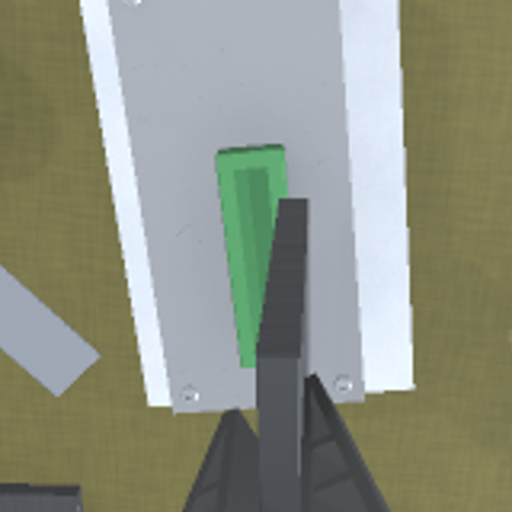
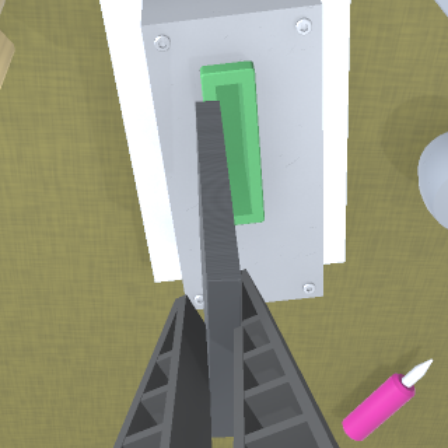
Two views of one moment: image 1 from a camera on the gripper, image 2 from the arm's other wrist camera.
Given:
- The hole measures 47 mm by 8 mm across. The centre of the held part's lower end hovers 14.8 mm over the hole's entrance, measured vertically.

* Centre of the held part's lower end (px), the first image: (294, 294)
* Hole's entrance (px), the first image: (260, 264)
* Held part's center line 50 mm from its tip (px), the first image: (287, 394)
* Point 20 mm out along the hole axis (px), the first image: (255, 291)
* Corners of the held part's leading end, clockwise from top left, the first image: (278, 198), (309, 198), (309, 383), (281, 382)
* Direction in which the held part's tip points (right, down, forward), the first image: [0.05, -0.47, 0.88]
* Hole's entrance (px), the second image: (235, 154)
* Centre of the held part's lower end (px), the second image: (209, 173)
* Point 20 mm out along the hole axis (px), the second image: (239, 188)
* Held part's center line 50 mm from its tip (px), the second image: (217, 274)
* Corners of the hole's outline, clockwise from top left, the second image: (215, 86), (242, 82), (252, 214), (228, 216)
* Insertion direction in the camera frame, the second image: [-0.04, -0.65, 0.76]
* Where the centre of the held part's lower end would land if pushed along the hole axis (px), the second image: (206, 148)
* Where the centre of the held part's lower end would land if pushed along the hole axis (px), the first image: (296, 274)

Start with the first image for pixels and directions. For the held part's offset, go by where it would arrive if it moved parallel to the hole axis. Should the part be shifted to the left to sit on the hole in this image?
Yes

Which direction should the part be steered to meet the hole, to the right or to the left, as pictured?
It should be steered to the left.

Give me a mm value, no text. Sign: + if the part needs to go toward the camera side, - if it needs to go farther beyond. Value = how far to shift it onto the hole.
1.2

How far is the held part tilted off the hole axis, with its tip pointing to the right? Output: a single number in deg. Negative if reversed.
0

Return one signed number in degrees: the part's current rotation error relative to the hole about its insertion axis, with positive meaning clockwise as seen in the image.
5

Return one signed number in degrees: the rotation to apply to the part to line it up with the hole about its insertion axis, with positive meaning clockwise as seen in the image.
-5

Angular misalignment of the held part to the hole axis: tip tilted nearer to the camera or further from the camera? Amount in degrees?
Nearer, 2 degrees

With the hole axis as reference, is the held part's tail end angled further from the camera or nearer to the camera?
Further

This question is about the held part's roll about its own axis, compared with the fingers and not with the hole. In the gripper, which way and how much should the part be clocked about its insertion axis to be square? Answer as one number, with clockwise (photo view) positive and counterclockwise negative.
-26°

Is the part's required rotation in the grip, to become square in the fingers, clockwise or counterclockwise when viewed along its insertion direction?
Counterclockwise
